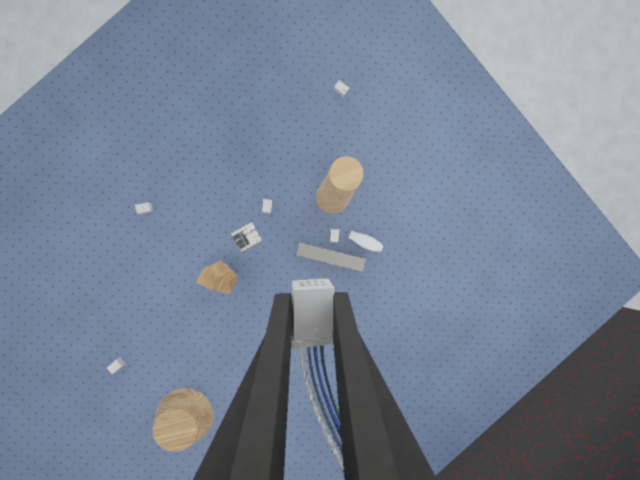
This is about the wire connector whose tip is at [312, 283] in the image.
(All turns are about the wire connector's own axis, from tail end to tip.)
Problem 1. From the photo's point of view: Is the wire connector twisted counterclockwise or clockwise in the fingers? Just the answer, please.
Counterclockwise

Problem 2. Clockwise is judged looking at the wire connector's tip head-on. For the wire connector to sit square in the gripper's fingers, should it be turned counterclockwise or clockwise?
Clockwise

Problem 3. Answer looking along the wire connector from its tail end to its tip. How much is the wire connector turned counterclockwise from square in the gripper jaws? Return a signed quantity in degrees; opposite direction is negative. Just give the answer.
-9.5
